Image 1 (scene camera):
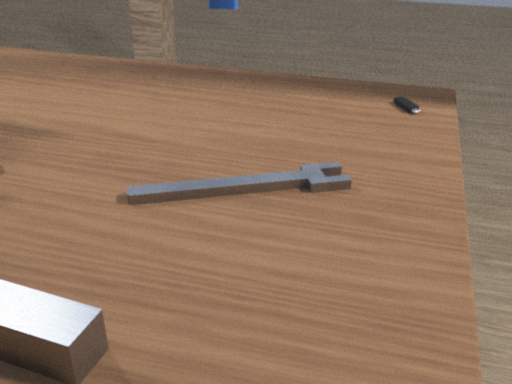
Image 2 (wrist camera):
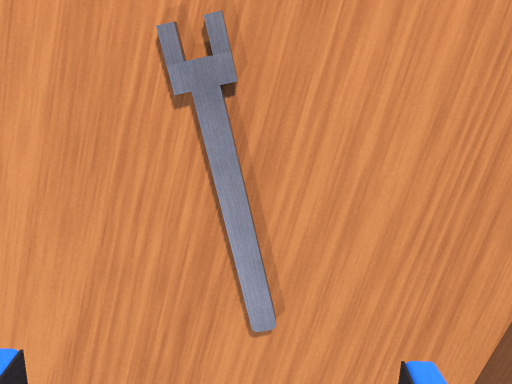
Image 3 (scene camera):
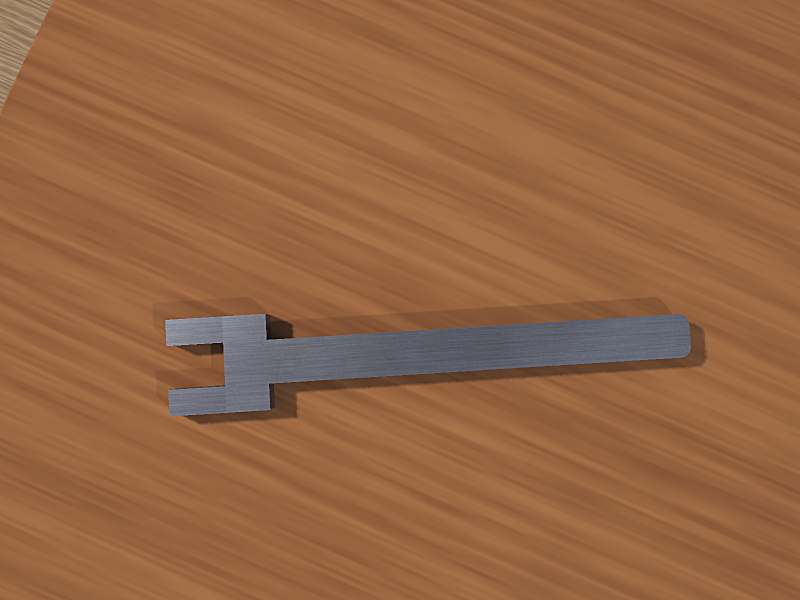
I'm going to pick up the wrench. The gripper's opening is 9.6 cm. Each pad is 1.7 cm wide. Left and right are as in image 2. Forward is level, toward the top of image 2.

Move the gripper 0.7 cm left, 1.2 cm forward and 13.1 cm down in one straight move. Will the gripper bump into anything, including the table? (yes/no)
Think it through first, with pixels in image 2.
Path of the gripper's tip: (212, 381) to (222, 186)
Height above the table: 15.7 cm to 2.6 cm
Nothing is in the way.
Answer: no

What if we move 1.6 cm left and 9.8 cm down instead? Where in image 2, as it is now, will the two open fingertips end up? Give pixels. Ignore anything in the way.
(88, 231) and (303, 238)

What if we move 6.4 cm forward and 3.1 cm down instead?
(45, 110) and (388, 120)
